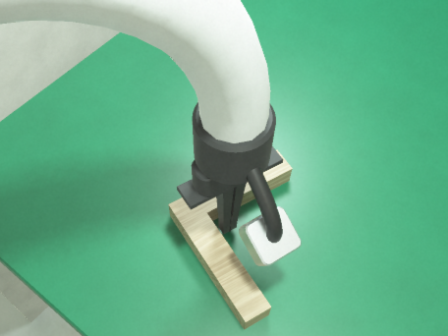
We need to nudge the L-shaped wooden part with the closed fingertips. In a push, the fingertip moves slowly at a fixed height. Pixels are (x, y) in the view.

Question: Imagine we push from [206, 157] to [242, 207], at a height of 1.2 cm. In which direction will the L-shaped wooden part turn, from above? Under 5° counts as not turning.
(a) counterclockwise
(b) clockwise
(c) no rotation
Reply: b
